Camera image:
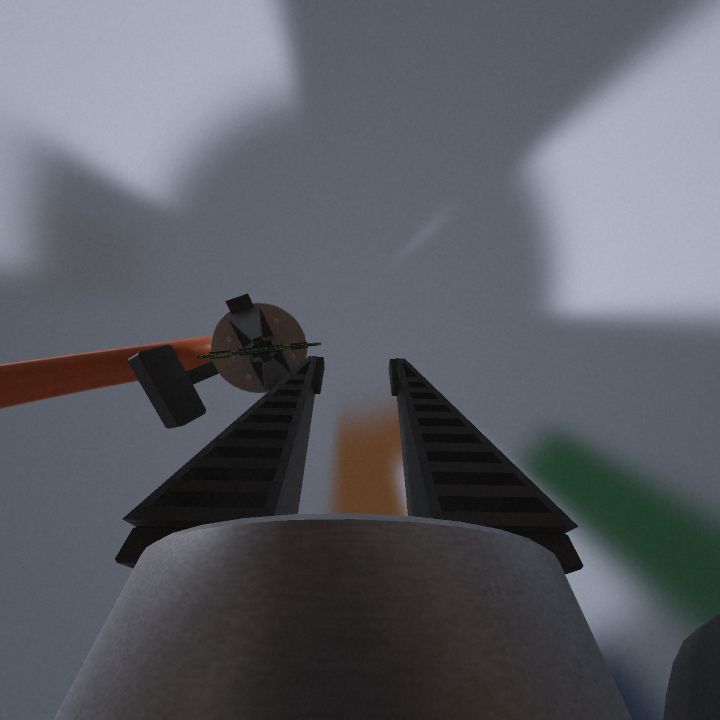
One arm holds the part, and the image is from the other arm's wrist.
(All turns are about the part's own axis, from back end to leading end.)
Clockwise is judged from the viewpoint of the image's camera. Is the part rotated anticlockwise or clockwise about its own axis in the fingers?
clockwise

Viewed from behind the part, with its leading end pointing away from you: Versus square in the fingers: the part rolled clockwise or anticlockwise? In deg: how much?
17° anticlockwise
